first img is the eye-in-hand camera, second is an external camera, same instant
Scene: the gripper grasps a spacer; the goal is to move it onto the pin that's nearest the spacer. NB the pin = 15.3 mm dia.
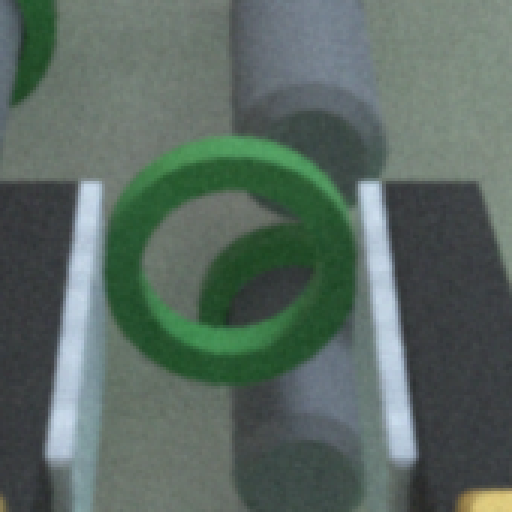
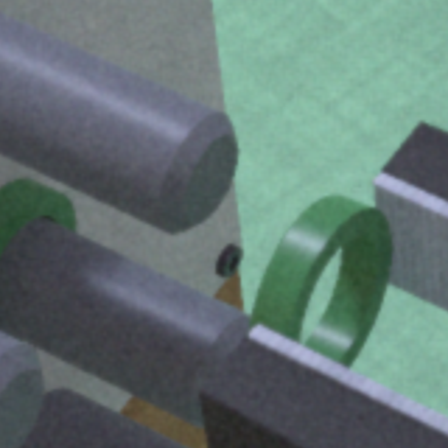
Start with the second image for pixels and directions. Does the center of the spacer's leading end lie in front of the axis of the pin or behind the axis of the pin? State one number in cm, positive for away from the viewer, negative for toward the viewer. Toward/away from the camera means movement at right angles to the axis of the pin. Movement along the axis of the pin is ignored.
-0.43

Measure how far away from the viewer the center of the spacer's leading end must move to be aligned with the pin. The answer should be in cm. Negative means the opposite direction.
0.43

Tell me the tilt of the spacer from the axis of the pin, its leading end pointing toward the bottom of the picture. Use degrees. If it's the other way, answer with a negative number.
3

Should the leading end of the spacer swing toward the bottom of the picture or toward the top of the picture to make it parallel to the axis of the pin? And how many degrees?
3° up

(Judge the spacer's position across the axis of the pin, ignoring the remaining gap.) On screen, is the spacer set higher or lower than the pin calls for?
lower
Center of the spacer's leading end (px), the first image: (229,250)
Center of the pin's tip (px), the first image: (310,161)
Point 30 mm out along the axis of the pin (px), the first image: (325,317)
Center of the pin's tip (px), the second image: (211,179)
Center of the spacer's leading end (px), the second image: (302,289)
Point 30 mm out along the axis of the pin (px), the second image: (434,282)
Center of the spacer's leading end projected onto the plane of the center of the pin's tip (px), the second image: (171,228)
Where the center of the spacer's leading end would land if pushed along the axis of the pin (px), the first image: (227,162)

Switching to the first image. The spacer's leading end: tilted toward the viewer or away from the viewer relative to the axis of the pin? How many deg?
3° away
